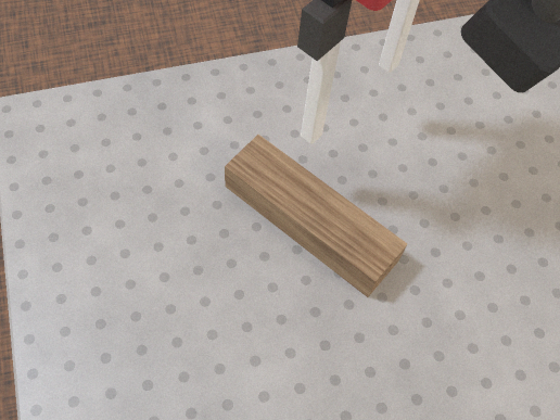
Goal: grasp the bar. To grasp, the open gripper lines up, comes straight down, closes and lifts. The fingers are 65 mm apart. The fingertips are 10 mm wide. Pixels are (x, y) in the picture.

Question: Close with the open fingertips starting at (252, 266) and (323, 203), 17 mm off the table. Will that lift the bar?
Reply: No.
